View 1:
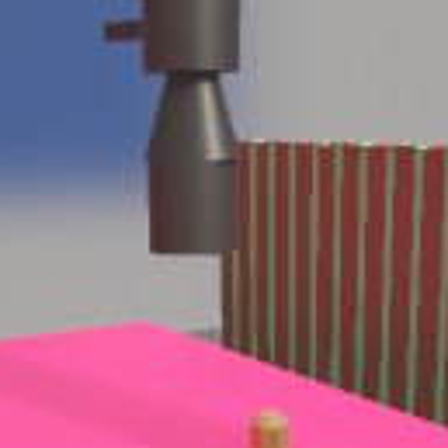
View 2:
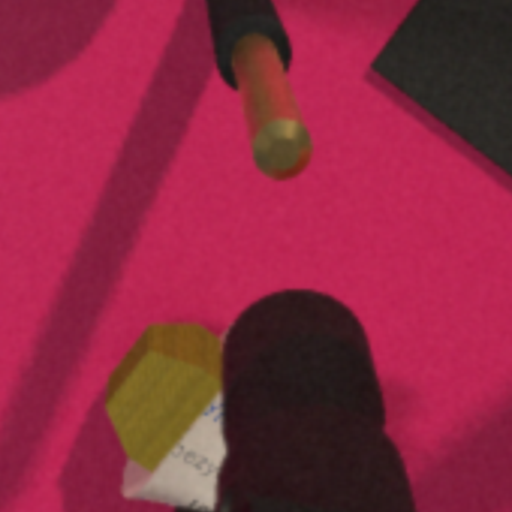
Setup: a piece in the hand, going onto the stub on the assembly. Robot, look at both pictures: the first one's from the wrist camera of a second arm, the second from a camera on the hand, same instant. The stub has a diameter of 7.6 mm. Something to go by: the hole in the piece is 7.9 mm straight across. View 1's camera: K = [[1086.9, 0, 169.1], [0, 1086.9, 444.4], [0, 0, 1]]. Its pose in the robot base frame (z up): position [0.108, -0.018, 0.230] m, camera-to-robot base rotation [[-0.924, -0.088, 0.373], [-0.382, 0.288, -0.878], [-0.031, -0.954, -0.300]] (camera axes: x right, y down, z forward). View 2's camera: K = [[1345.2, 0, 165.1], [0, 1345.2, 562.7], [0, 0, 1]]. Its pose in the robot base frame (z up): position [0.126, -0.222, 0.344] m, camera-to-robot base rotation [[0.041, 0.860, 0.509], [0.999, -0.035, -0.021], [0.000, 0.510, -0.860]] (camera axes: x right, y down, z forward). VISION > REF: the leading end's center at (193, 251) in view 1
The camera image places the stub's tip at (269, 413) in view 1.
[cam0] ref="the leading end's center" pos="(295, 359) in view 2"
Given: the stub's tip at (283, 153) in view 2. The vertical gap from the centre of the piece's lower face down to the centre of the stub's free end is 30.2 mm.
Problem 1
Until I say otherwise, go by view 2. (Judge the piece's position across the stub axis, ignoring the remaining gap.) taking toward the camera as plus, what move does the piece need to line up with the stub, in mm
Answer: +14.5 mm
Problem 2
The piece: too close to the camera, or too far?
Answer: Too far
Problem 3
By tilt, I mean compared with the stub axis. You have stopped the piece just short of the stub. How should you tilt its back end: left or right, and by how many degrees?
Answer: Right, 2°
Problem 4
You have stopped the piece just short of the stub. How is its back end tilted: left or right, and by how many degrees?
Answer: Left, 2°
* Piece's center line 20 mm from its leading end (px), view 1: (192, 141)
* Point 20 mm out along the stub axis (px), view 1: (269, 309)
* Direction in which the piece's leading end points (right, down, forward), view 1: [0.01, 0.96, 0.27]
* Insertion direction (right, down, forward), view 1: [0.03, 0.95, 0.30]
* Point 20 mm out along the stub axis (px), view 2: (297, 197)
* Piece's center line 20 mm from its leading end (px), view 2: (304, 436)
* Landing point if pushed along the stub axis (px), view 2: (276, 271)
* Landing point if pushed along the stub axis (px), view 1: (197, 406)
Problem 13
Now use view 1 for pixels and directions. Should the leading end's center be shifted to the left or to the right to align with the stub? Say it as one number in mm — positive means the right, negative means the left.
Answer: 14.0
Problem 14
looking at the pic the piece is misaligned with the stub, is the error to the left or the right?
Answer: to the left
